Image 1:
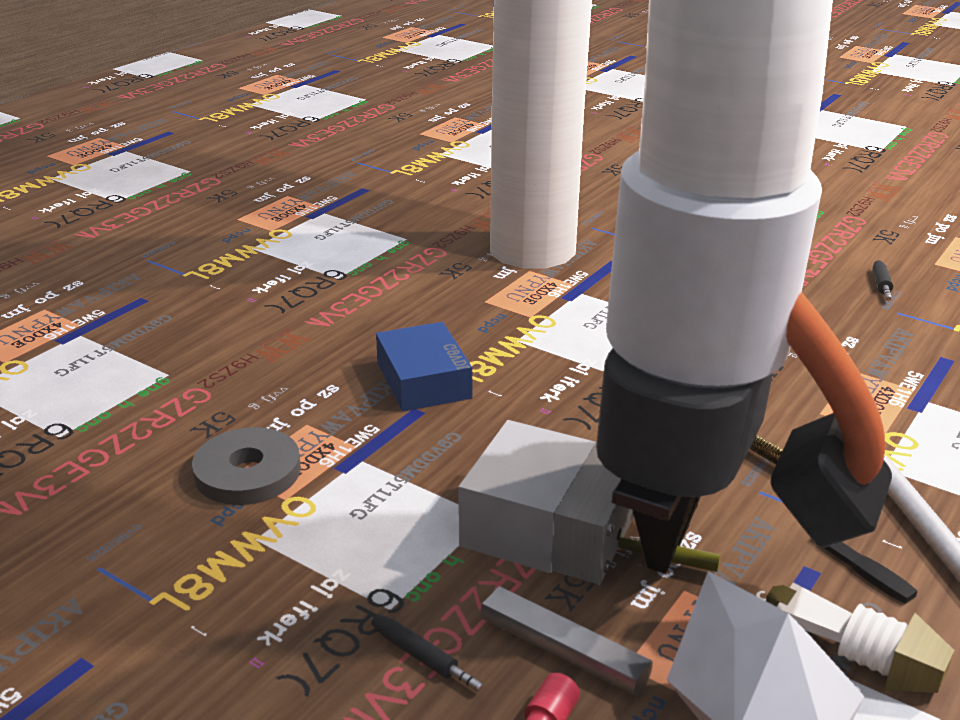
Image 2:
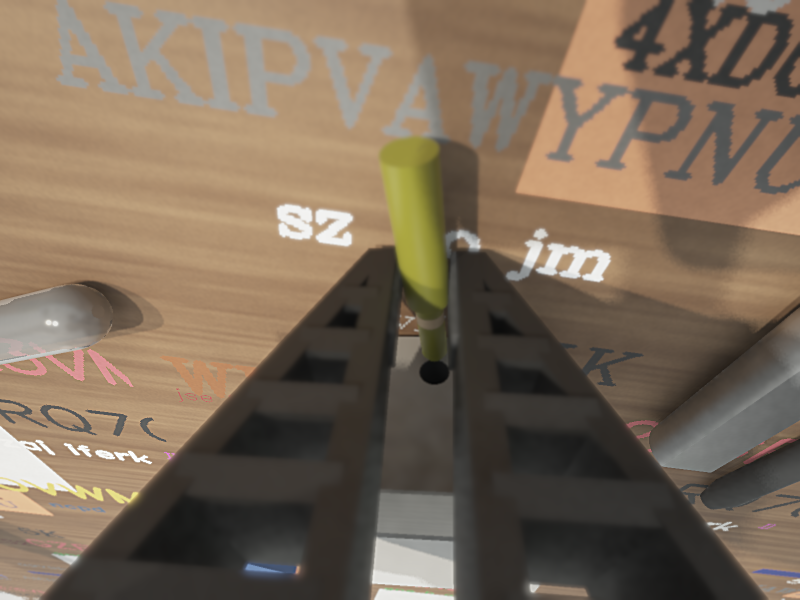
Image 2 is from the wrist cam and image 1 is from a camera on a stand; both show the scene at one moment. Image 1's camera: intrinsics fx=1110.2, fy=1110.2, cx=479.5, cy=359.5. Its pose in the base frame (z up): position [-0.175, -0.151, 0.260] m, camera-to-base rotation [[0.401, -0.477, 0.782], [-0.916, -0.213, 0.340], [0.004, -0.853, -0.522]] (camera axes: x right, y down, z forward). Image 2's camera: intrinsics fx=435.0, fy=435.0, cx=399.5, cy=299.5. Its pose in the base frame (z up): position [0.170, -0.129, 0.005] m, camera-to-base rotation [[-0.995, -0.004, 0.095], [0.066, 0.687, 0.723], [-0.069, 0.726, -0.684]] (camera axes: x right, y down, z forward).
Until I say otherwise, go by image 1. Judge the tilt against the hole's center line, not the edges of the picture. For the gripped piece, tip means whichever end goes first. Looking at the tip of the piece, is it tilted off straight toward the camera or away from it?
Toward
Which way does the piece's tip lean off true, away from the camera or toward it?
Toward
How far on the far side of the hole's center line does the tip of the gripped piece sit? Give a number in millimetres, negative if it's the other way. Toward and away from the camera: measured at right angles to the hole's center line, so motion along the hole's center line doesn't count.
3
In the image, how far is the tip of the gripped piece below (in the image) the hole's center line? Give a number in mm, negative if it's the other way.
3
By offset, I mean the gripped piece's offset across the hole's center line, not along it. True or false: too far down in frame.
True
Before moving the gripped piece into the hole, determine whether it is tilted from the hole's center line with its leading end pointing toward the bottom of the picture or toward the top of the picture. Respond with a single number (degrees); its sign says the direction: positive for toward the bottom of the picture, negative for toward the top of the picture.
4
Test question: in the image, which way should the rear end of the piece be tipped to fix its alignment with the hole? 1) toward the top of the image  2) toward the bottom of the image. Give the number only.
2
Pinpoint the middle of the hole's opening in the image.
(619, 534)
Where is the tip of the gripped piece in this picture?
(618, 542)
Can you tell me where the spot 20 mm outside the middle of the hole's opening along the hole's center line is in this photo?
(666, 547)
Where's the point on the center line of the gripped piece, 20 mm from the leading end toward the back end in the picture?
(666, 552)
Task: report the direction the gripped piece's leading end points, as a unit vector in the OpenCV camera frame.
[-0.94, -0.16, 0.30]
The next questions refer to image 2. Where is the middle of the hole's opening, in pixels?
(434, 371)
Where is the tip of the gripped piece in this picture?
(435, 352)
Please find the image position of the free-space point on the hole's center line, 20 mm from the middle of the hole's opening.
(433, 295)
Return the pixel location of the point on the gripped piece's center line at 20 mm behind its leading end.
(425, 277)
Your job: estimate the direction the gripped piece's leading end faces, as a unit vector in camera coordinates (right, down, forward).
[0.13, 0.67, 0.73]
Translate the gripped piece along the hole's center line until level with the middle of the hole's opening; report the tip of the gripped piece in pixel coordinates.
(435, 353)
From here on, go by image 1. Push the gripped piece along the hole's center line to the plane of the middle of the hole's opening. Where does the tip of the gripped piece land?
(618, 542)
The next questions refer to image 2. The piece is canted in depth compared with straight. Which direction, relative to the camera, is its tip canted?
Away from the camera
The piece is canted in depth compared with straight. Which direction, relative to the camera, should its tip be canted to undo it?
Toward the camera
